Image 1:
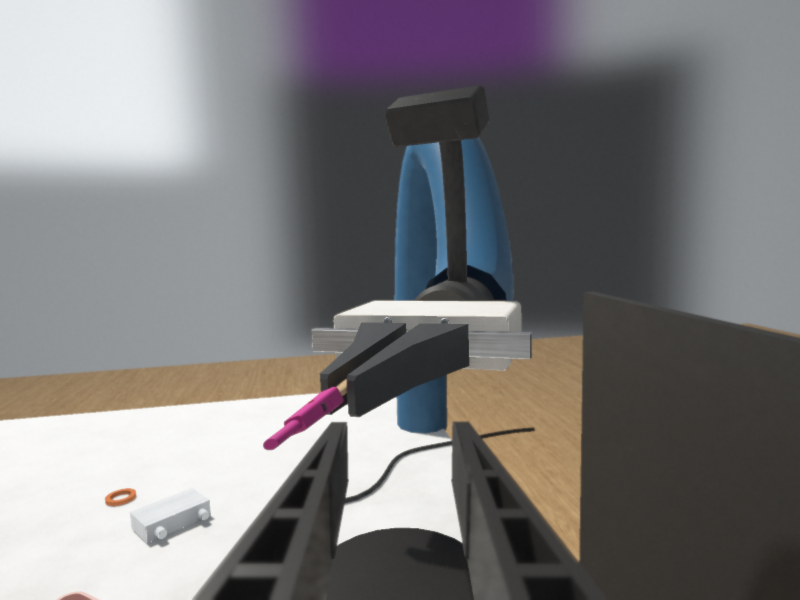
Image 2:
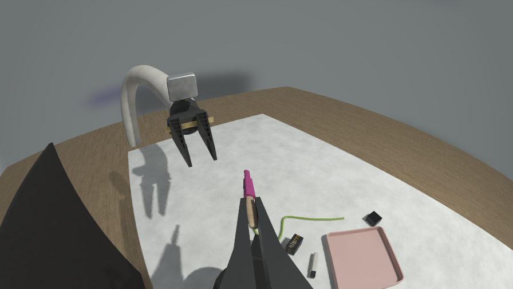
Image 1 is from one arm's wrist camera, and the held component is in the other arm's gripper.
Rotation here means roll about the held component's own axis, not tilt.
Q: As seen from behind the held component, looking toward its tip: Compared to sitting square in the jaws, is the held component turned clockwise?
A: yes
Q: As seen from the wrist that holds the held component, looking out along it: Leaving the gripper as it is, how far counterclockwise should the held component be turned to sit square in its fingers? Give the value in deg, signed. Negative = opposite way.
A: 24
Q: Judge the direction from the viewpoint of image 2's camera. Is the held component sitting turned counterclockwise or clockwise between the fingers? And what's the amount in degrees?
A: clockwise, 24°
